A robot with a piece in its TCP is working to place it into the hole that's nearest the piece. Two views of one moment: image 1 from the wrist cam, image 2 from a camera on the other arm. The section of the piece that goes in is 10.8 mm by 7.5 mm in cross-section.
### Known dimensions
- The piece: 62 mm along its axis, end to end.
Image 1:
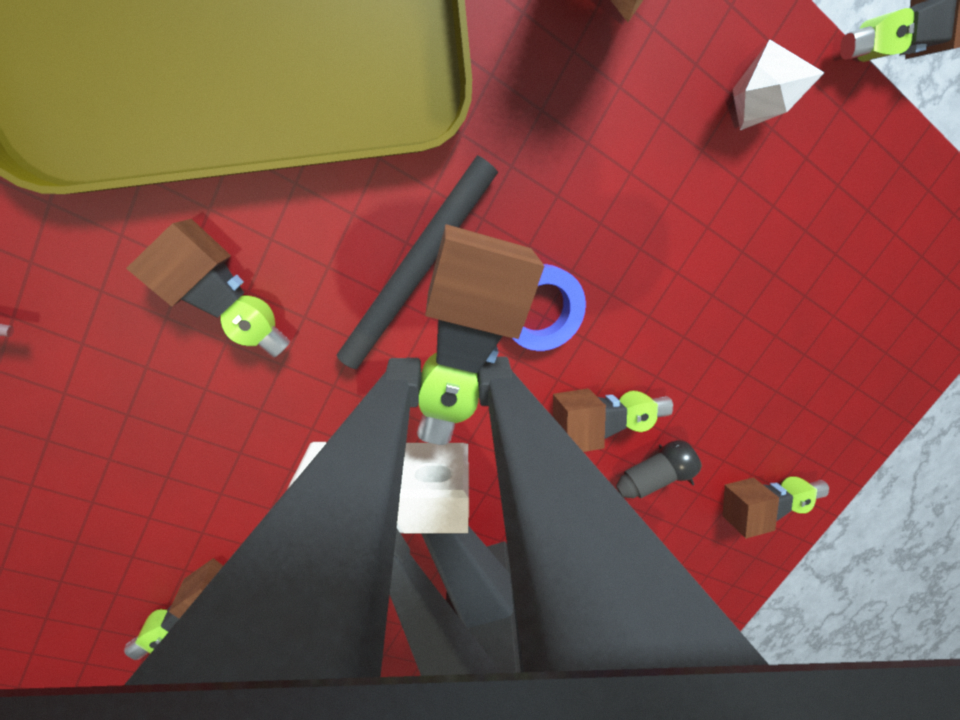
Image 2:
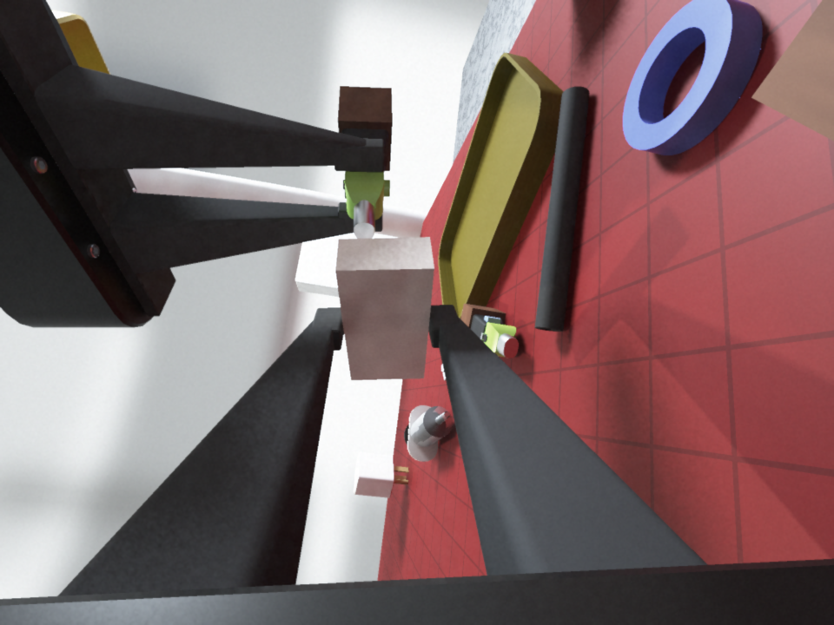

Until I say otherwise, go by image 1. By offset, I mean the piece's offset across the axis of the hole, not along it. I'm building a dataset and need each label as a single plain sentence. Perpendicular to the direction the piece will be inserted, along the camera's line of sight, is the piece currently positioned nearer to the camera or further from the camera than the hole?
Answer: It is positioned nearer to the camera.
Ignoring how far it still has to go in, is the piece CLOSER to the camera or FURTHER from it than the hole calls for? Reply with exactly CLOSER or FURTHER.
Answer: CLOSER
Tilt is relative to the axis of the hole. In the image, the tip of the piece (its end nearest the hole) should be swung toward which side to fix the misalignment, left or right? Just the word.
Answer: right
